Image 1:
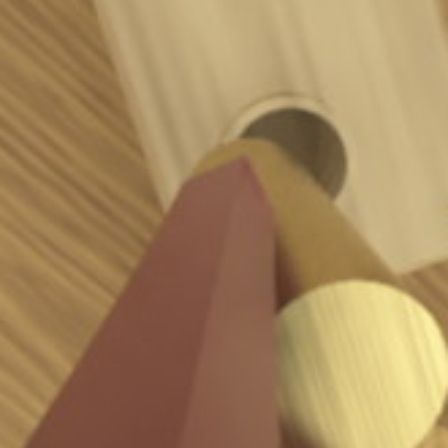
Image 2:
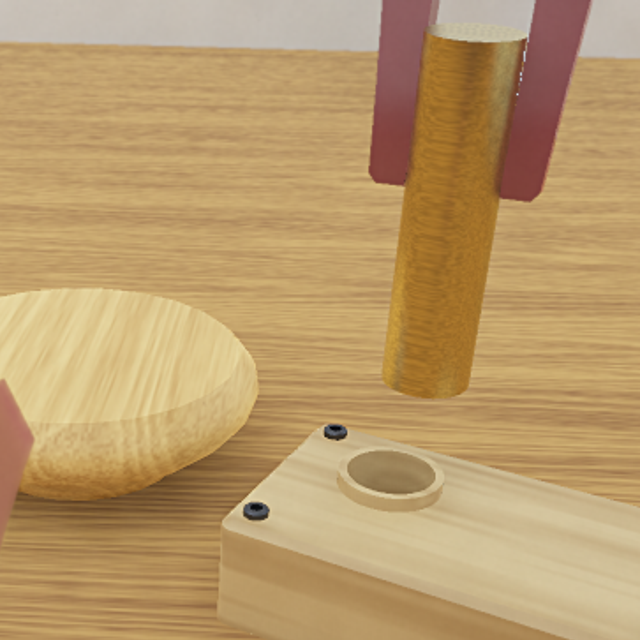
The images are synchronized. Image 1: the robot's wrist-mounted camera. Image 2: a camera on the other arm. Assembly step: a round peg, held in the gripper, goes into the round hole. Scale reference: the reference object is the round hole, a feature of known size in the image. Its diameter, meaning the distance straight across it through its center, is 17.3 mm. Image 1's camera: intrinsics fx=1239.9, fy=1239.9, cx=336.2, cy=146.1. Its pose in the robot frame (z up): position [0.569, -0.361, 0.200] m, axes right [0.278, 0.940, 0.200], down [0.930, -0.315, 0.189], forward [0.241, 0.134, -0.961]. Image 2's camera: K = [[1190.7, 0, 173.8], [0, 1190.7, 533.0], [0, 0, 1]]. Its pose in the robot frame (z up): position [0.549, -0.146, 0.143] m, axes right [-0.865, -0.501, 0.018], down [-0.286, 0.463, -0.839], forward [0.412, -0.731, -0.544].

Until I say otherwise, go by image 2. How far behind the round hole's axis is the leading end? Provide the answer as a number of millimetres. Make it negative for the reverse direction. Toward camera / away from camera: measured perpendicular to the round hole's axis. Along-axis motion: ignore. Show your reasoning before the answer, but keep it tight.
Image 2: leading end at (424, 379), round hole at (391, 471)
Image 1: leading end at (248, 201), round hole at (289, 166)
Let g be the gap along the axis, d the offset away from image 2's camera, and s the offset to the right in image 2
s ≈ 4.0 mm
In image 2 it looks 18.5 mm out along the axis: 0.87 g + 0.49 d = 18.5
In image 1 it looks -7.0 mm across the axis (right is positive): -1.0 d + 0.06 s = -7.0
Solving: g = 17.2 mm, d = 7.2 mm
Answer: +7.2
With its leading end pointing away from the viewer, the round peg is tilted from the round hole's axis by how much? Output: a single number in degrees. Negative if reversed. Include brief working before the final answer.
If it were straight, the round peg would be seen about 65° from end-on
It's seen about 65° from end-on
Its back end leans 65 - 65 = 0°
Answer: 0
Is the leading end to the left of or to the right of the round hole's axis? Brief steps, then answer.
Leading end at (424, 379), round hole at (391, 471)
Gap along the axis ≈ 17.1 mm
Pushed straight in, it lands at (413, 456)
Its miss has a component of 20.3 px to the right
Scale that way ≈ 5.11 px/mm
Offset = 20.3 / 5.11 = 4.0 mm
Answer: right
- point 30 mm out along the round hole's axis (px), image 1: (329, 217)
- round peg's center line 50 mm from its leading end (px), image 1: (320, 328)
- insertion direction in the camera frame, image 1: [-0.20, -0.19, 0.96]
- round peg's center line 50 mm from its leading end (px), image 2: (463, 112)
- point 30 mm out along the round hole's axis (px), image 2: (410, 329)
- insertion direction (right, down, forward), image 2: [-0.02, 0.84, 0.54]
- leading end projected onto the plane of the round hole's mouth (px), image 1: (232, 173)
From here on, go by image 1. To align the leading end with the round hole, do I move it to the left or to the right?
right
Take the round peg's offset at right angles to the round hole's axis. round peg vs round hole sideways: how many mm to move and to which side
8.2 mm, right
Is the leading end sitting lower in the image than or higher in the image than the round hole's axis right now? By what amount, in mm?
lower, 0.7 mm
